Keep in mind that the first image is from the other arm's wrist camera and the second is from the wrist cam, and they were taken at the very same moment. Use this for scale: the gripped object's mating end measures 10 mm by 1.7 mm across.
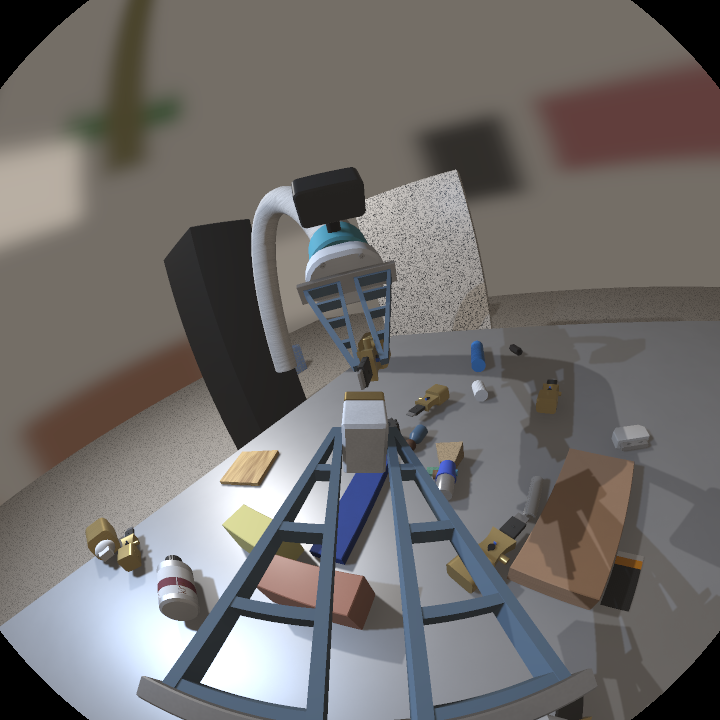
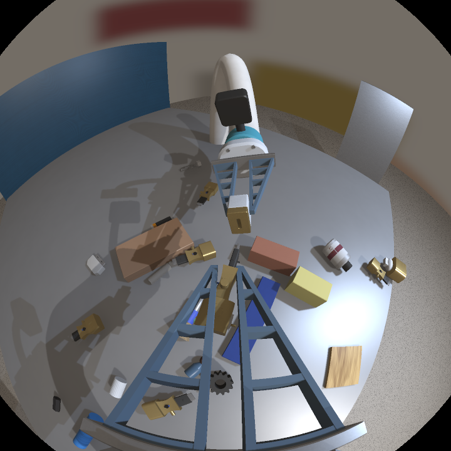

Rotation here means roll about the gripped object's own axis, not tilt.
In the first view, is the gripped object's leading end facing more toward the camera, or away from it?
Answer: Toward
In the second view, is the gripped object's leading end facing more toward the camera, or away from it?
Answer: Away
